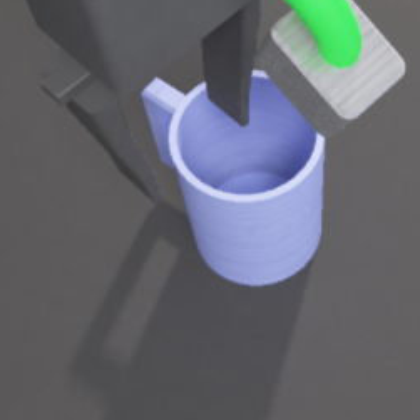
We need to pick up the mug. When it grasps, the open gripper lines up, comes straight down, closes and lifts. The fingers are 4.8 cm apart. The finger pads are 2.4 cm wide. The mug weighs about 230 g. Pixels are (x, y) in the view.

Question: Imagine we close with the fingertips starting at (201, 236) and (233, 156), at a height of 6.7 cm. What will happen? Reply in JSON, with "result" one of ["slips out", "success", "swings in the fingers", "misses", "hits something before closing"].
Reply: {"result": "success"}
